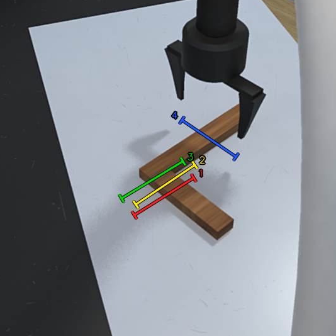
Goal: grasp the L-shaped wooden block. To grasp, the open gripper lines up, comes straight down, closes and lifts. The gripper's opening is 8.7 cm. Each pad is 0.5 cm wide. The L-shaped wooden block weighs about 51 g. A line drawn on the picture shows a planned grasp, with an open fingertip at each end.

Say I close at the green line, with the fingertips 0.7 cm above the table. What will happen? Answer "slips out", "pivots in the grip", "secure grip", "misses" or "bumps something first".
bumps something first
